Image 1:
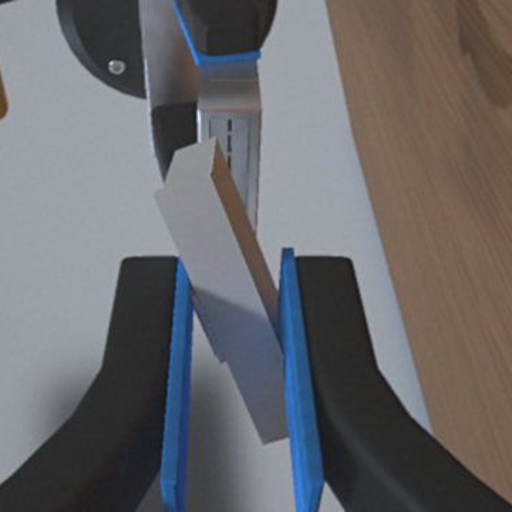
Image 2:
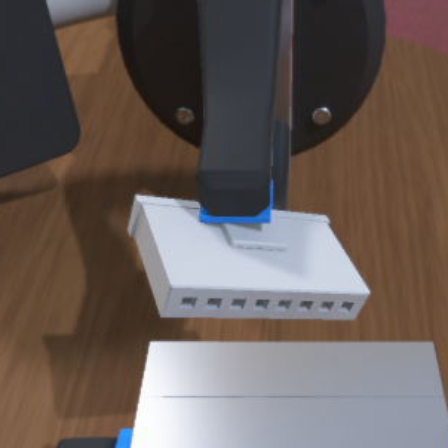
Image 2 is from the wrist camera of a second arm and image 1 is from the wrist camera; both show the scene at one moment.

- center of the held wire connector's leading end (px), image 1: (237, 245)
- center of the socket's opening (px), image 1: (229, 205)
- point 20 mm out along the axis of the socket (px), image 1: (230, 288)
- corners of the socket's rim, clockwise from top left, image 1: (208, 119), (250, 119), (246, 275), (211, 275)
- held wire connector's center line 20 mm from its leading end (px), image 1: (238, 309)
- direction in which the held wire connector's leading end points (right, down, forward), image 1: [0.03, -0.30, 0.96]
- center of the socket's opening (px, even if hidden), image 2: (291, 363)
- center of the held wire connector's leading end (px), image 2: (272, 305)
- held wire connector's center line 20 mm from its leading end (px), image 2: (236, 231)
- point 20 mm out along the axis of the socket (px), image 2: (290, 272)
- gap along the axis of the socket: 13 mm
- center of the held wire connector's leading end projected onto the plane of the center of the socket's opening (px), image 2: (271, 368)
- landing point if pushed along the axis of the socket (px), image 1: (236, 193)

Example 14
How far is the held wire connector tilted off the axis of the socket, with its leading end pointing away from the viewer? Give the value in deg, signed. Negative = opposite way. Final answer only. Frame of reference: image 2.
1.2

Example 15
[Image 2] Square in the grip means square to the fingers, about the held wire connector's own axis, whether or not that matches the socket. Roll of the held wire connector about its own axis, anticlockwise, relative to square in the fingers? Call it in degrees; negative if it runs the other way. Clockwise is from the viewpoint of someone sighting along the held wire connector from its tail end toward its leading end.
20.8

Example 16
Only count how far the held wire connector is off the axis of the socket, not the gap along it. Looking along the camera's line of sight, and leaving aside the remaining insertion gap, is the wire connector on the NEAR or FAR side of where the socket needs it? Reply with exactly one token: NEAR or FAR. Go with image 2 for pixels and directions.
FAR

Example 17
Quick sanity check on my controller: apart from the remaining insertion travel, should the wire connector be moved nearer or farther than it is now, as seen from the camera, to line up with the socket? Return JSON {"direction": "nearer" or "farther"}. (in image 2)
{"direction": "nearer"}

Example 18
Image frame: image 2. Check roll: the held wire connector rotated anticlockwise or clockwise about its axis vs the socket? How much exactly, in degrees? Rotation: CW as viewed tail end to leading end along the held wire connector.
anticlockwise, 21.0 deg

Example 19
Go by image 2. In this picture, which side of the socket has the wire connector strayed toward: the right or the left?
It has strayed toward the left.

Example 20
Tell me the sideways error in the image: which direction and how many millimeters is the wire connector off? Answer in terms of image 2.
Left, 3 mm

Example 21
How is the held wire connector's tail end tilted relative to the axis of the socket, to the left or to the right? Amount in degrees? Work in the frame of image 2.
left, 19.9 deg

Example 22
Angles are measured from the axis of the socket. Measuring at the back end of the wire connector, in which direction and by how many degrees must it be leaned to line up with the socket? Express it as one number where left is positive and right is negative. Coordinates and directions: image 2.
-19.9°
